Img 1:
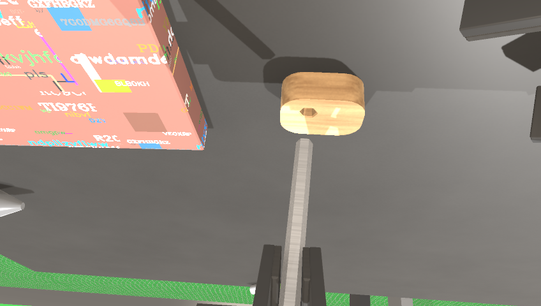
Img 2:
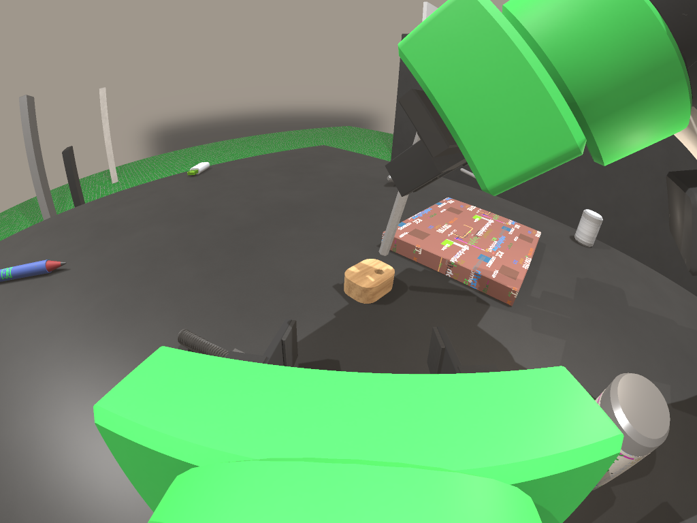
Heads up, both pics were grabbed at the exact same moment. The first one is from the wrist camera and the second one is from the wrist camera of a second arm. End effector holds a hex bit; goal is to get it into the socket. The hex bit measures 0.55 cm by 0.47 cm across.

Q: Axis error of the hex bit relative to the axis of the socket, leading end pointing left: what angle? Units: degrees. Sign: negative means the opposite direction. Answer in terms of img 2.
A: 10
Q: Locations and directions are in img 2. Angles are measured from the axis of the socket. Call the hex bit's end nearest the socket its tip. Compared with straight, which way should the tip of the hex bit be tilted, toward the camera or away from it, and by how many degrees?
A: Toward the camera, 3°
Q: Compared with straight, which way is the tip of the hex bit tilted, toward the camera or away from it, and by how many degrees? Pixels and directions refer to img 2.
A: Away from the camera, 3°
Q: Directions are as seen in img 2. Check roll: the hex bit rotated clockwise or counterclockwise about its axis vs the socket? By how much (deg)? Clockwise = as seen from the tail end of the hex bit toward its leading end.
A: counterclockwise, 1°
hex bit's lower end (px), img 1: (304, 142)
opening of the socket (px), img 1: (307, 112)
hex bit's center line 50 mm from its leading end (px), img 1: (290, 293)
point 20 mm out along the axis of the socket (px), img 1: (306, 165)
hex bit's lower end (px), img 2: (383, 253)
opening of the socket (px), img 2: (379, 271)
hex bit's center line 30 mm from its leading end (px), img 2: (399, 205)
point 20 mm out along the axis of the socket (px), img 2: (383, 240)
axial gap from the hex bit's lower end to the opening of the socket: 11.7 mm
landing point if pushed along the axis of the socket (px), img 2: (380, 270)
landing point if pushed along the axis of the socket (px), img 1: (305, 112)
